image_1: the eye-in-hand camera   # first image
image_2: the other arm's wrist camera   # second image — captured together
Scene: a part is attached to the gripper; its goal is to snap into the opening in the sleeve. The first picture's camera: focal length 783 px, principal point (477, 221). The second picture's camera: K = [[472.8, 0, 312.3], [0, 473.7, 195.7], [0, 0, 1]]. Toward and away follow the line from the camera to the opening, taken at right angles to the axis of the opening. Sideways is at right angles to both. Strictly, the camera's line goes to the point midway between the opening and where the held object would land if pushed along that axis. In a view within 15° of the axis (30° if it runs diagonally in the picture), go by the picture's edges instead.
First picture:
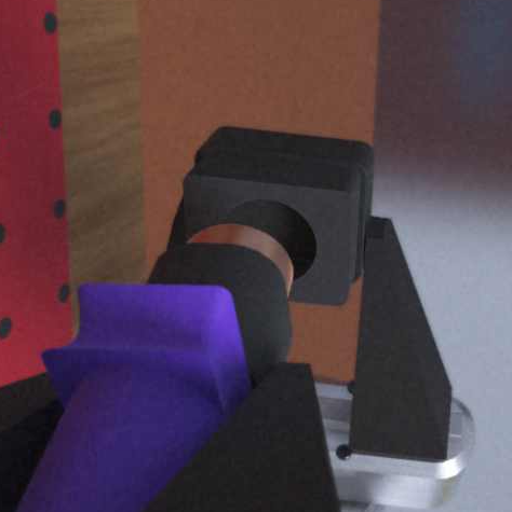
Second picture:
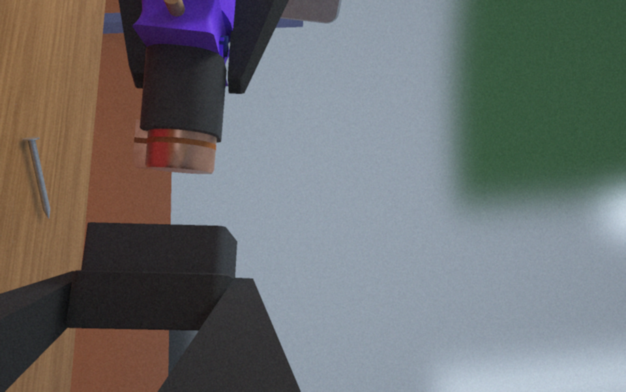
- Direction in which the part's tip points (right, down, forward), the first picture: [-0.01, -0.63, 0.78]
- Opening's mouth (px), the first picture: (268, 243)
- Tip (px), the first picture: (239, 263)
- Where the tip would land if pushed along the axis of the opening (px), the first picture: (266, 216)
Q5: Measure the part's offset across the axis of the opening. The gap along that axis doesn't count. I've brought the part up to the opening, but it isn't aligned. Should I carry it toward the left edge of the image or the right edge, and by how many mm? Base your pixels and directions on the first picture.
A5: The right edge, 3 mm
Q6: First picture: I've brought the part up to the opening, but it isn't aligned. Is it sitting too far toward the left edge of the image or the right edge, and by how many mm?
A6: The left edge, 3 mm
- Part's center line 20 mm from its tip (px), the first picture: (210, 349)
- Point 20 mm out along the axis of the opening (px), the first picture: (240, 296)
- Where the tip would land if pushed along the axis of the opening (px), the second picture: (173, 237)
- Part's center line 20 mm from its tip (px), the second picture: (185, 101)
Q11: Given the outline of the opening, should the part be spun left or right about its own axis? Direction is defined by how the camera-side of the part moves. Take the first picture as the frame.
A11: Right
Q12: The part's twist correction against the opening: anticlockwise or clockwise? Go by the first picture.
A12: The twist correction is clockwise.
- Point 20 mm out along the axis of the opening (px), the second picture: (176, 161)
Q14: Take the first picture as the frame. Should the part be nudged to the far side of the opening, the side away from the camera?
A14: Yes
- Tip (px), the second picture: (180, 170)
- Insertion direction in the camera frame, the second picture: [-0.02, 0.97, -0.24]
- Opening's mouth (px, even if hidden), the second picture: (169, 233)
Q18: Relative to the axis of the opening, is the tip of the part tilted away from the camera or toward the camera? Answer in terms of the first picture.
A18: Toward
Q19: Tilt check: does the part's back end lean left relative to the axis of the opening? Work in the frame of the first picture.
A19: No
